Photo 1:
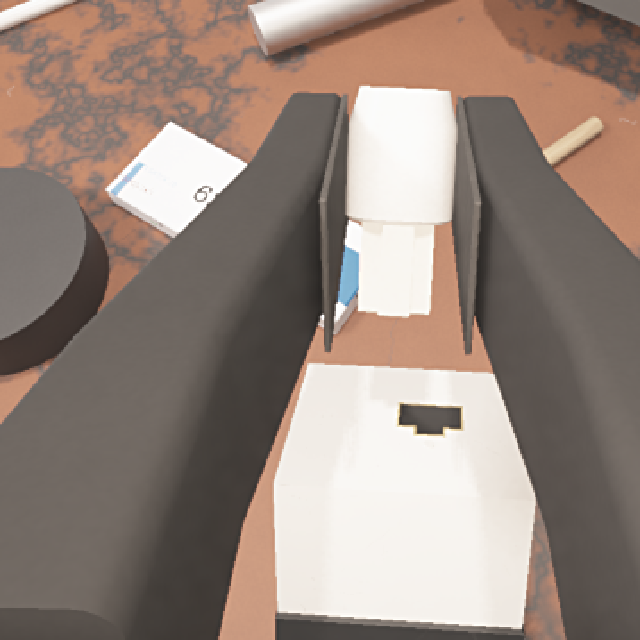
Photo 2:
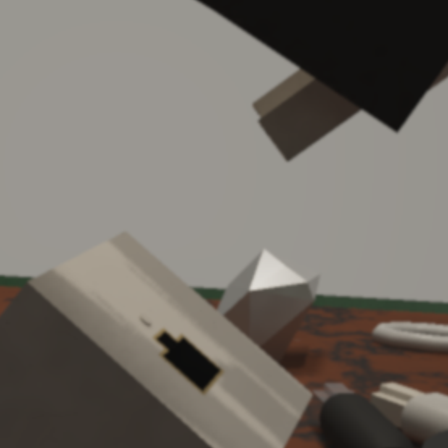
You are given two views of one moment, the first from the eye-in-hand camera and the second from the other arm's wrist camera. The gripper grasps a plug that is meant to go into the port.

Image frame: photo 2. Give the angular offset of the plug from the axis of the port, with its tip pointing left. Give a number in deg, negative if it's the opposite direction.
15
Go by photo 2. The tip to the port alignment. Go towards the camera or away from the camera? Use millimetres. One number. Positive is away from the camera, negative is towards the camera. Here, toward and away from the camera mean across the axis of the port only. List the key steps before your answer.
Photo 2: tip at x=278, y=136, port at x=192, y=363
Photo 1: tip at x=393, y=308, port at x=430, y=416
Let g be the gap along the axis, d the offset away from photo 2's camera, and s the offset to the right in photo 2
s ≈ -10.6 mm
In photo 2 it looks 29.9 mm out along the axis: 0.95 g + 0.32 d + 0.01 s = 29.9
In photo 1 it looks -6.9 mm across the axis (right is positive): -1.0 d - 0.05 s = -6.9
Solving: g = 29.1 mm, d = 7.4 mm
So: -7.4
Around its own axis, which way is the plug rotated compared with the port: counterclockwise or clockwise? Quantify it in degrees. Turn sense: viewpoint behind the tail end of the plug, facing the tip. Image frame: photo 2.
3 degrees counterclockwise
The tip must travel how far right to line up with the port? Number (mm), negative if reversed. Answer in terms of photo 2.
10.6
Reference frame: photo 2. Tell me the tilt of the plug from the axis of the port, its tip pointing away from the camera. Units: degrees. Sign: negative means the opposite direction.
2
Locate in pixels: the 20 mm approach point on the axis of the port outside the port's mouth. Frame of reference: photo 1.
x=434, y=324
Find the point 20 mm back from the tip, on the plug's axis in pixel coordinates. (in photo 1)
x=399, y=188
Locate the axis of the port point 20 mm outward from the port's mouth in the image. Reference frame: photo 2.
x=289, y=250
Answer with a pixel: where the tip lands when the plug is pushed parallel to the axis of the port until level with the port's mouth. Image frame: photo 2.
x=143, y=298
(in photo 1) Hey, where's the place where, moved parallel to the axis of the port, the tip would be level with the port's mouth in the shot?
x=389, y=451
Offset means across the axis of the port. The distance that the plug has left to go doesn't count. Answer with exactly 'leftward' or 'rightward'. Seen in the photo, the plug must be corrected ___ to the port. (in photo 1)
rightward
